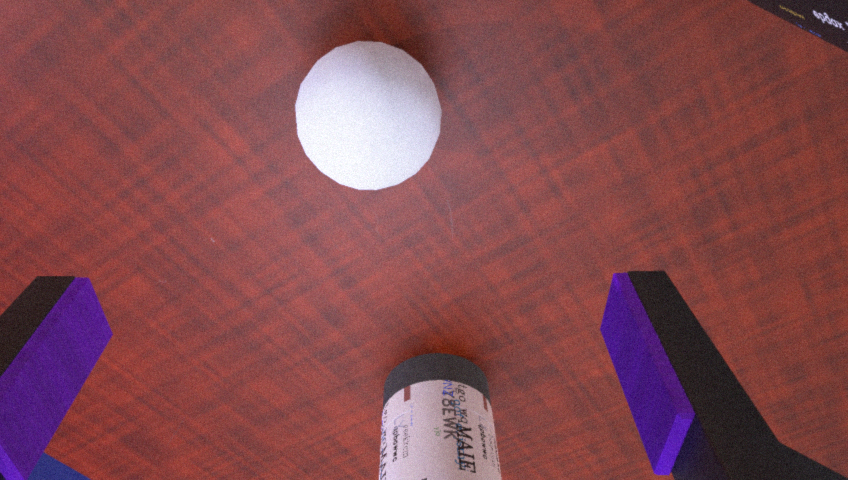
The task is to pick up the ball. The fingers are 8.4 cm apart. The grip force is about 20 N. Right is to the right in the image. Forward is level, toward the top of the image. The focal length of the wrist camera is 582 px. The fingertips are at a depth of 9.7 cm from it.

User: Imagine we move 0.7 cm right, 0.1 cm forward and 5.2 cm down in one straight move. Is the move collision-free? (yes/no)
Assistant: yes
